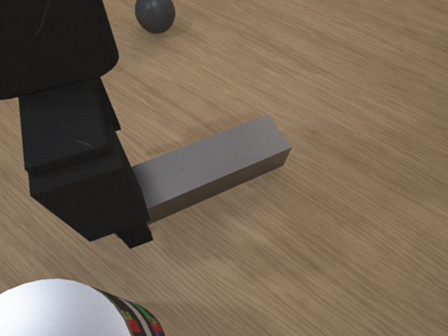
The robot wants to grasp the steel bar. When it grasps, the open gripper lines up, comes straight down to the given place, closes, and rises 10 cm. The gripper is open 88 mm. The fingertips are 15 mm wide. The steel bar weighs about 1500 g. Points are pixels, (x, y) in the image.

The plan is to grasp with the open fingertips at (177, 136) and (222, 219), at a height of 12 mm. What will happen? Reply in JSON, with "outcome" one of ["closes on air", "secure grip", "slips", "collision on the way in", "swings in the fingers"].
{"outcome": "secure grip"}
